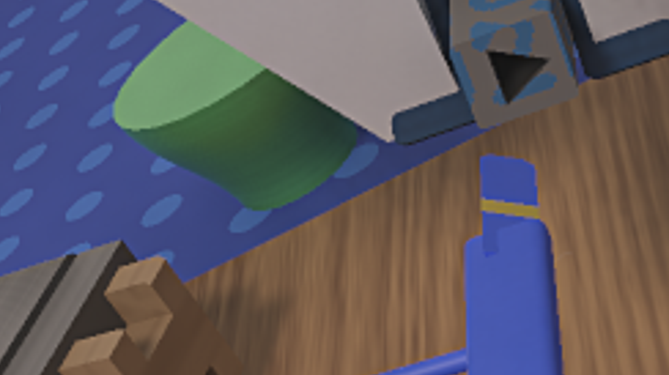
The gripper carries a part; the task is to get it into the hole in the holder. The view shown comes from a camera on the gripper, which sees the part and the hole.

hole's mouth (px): (514, 72)
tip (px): (503, 165)
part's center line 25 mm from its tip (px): (514, 361)
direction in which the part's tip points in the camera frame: [0.03, -0.72, 0.70]
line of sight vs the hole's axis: 28°
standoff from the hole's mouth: 15.1 mm
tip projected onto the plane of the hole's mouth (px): (499, 71)
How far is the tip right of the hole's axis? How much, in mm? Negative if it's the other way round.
-1.3
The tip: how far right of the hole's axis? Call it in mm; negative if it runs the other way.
-1.3
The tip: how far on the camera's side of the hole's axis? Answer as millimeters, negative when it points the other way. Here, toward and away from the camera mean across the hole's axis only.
0.2
